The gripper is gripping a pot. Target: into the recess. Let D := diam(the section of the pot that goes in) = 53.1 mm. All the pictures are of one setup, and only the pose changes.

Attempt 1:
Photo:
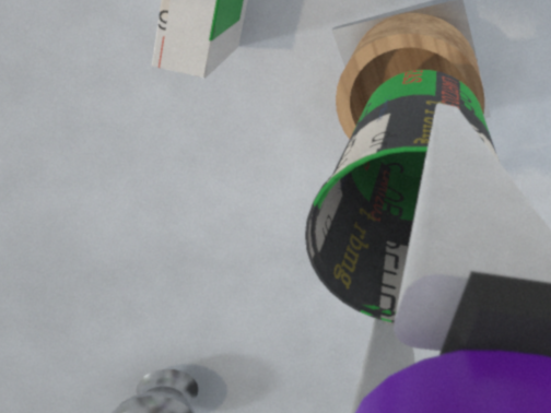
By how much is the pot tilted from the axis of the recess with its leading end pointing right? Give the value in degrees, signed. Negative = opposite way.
0
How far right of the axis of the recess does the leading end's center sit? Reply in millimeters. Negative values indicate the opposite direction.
+6.7

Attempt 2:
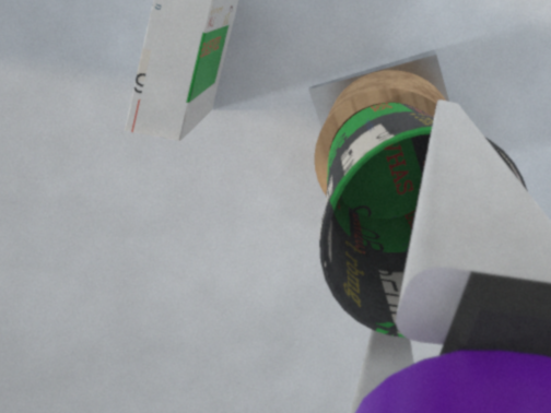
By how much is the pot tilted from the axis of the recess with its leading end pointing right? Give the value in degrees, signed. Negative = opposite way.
-11
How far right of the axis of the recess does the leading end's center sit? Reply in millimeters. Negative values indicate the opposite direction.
-0.1
